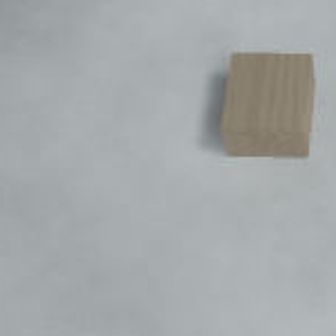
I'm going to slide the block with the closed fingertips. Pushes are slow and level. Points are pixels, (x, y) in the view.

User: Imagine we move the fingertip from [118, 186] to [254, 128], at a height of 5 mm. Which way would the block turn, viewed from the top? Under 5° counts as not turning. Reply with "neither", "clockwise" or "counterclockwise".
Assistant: counterclockwise
